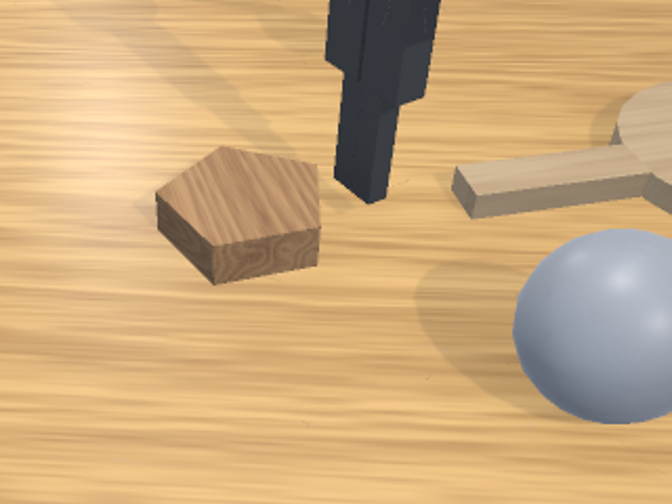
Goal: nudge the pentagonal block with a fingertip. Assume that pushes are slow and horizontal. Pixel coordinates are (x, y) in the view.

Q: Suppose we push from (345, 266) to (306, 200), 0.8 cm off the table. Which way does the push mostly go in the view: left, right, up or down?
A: up

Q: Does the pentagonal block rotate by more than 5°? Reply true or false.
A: true
